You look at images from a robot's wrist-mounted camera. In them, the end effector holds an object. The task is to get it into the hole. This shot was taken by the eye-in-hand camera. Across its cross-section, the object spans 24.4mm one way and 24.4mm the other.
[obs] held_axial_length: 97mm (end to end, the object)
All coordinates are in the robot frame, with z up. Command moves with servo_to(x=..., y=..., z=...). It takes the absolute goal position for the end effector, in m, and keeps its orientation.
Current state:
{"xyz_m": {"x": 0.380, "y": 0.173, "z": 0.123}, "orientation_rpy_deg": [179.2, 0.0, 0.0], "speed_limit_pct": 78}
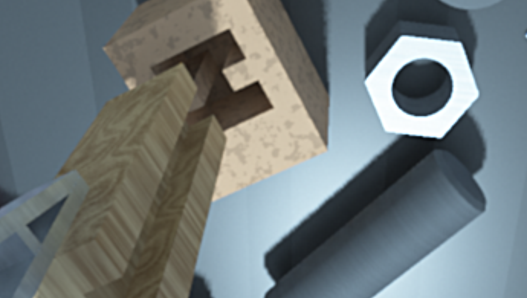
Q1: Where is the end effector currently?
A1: {"x": 0.380, "y": 0.173, "z": 0.123}
